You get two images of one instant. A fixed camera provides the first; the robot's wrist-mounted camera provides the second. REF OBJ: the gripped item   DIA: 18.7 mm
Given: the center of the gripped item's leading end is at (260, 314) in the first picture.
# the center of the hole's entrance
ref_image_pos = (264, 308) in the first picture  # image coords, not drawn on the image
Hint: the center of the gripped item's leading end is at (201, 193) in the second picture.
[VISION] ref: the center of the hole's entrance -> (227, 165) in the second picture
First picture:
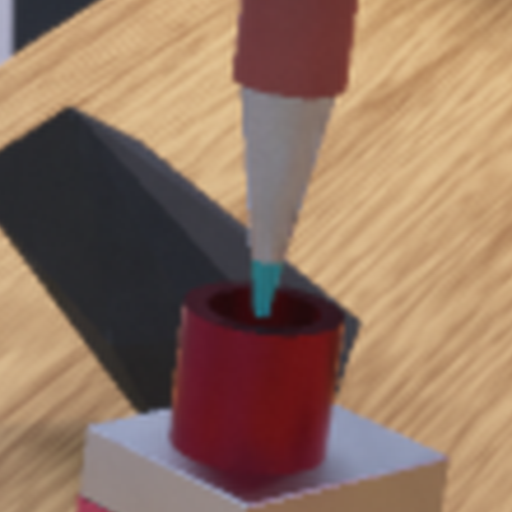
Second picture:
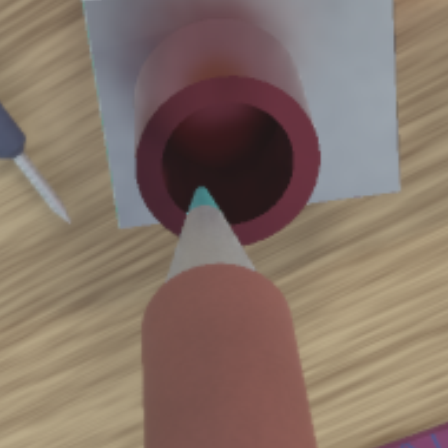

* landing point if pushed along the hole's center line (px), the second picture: (201, 191)
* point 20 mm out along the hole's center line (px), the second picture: (237, 227)
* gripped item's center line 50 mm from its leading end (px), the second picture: (221, 376)
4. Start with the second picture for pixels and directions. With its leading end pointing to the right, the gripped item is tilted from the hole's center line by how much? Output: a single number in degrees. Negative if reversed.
0.0
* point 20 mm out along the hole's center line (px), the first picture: (278, 192)
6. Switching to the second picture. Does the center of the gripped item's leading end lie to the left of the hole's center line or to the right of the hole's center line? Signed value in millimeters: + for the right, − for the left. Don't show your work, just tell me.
-4.3
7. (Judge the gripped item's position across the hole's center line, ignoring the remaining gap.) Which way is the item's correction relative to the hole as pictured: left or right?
Right
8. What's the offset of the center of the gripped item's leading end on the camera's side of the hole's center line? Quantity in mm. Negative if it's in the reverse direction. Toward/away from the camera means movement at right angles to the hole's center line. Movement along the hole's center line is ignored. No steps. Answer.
-3.4
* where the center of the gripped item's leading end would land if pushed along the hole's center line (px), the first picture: (260, 318)
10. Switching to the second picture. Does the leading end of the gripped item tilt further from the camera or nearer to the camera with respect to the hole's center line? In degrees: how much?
0.0°
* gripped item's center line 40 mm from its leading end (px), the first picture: (289, 78)
